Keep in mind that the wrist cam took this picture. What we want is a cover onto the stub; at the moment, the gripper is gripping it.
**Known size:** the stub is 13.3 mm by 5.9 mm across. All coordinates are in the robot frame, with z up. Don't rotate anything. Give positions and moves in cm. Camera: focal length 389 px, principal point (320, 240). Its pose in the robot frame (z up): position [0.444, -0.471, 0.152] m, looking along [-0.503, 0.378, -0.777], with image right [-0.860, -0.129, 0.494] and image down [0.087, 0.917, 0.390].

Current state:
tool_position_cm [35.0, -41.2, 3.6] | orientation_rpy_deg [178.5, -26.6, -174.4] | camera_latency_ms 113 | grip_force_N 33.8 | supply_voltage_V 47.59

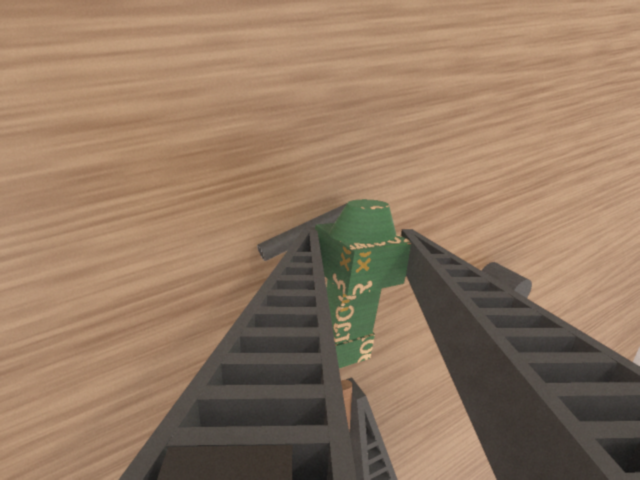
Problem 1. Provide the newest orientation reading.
[178.5, -26.6, -174.4]
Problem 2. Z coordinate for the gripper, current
3.6 cm
